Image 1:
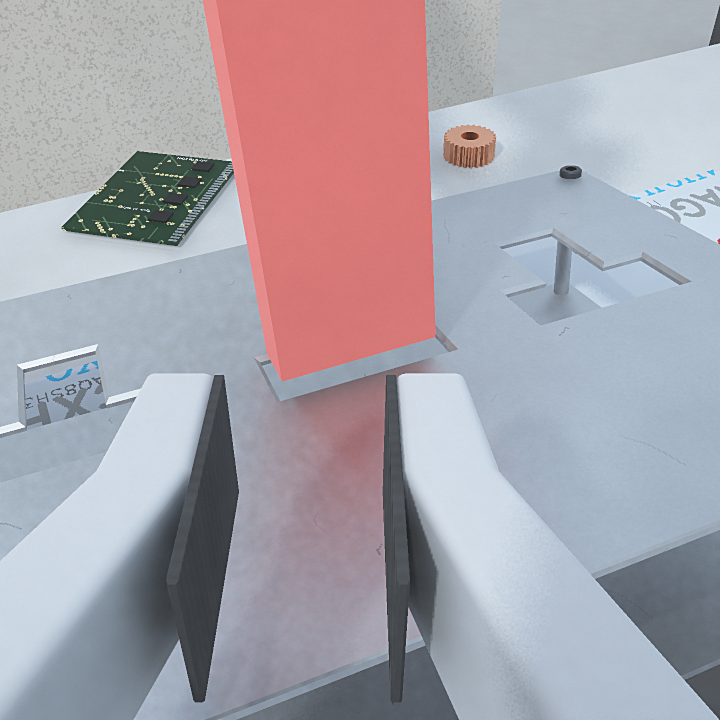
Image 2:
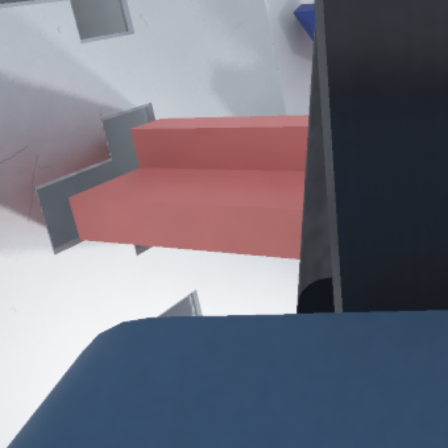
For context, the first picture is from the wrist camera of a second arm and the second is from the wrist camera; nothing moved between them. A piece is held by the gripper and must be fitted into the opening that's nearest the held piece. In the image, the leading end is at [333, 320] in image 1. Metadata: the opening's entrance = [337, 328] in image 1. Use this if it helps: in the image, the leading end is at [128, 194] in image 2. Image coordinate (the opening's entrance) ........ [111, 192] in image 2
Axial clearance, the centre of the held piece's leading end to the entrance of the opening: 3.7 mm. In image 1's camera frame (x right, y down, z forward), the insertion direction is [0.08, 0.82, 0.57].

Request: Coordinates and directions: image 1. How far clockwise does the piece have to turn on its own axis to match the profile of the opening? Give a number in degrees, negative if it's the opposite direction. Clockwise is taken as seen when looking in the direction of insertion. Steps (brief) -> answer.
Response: Across its leading end, its midline runs from [259, 340] to [403, 301]
Matched to the opening, that would run from [259, 340] to [403, 301]
So it's rolled about 0°
Answer: 0
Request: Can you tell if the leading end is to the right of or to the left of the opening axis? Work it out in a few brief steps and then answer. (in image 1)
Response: Leading end at [333, 320], opening at [337, 328]
Gap along the axis ≈ 3.7 mm
Pushed straight in, it lands at [334, 334]
Its miss has a component of 3.1 px to the left
Scale that way ≈ 4.34 px/mm
Offset = 3.1 / 4.34 = 0.7 mm
Answer: left
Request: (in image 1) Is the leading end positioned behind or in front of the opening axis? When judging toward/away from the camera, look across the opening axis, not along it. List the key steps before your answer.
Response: Image 1: leading end at [333, 320], opening at [337, 328]
Image 2: leading end at [128, 194], opening at [111, 192]
Let g be the gap along the axis, d the offset away from image 1's camera, and s the offset to the right in image 1
s ≈ -0.7 mm
In image 1 it looks 2.0 mm out along the axis: 0.85 g + 0.53 d = 2.0
In image 2 it looks 4.1 mm out along the axis: 0.64 g - 0.77 d - 0.08 s = 4.1
Solving: g = 3.7 mm, d = -2.2 mm
Answer: in front
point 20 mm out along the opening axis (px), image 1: [328, 250]
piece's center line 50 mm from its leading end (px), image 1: [306, 96]
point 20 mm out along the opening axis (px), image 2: [165, 194]
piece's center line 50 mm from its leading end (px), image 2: [273, 200]
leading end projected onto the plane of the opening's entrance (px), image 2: [118, 194]
